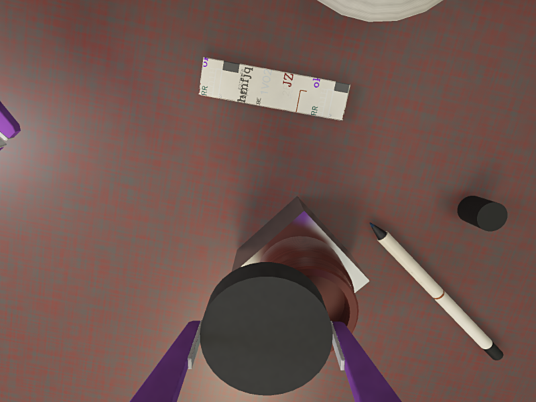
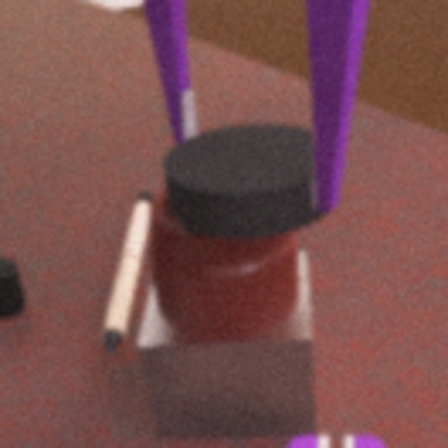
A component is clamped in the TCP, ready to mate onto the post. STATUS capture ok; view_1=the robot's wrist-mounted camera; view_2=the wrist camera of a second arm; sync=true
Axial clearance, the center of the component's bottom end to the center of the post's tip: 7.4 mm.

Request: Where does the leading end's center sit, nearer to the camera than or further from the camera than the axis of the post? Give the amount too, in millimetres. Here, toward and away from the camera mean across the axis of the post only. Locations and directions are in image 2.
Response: 15 mm nearer

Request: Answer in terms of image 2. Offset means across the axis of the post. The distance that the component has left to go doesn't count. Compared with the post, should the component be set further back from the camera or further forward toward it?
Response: Further back

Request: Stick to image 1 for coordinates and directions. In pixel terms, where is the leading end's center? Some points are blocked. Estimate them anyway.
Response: (266,317)

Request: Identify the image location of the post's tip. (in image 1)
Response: (308,314)

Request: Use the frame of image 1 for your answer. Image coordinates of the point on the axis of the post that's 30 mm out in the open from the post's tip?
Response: (318,362)

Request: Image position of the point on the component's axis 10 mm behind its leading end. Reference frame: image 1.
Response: (266,332)

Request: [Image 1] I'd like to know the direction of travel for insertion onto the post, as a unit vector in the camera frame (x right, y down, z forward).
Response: [0.01, -0.21, 0.98]

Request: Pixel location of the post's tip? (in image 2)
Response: (218,200)

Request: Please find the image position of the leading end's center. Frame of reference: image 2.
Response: (253,198)

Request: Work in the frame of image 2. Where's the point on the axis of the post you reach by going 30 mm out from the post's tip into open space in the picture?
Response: (210,109)

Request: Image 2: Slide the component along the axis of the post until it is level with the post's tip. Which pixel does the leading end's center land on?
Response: (254,220)

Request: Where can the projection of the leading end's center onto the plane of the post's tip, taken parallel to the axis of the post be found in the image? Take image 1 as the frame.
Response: (266,308)
